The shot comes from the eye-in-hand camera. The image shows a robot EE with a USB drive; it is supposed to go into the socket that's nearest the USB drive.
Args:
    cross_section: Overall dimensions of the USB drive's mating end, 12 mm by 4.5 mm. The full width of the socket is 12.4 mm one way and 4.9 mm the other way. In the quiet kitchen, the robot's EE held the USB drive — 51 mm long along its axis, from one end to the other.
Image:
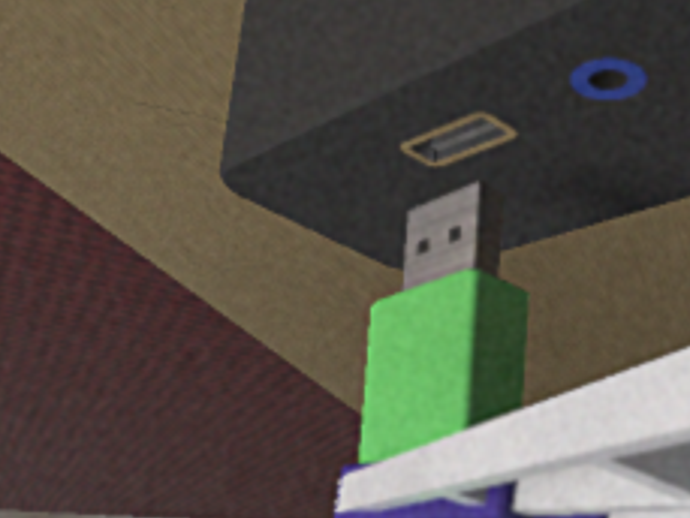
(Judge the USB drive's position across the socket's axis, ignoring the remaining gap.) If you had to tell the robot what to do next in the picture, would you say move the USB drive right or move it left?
I'd say move it left.

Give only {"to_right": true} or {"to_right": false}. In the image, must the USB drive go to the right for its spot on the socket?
{"to_right": false}

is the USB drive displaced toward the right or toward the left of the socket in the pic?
toward the right

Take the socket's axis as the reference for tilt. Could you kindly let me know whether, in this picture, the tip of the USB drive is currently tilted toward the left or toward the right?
The tip is tilted toward the left.

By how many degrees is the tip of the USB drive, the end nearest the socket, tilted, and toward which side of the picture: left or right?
3° to the left
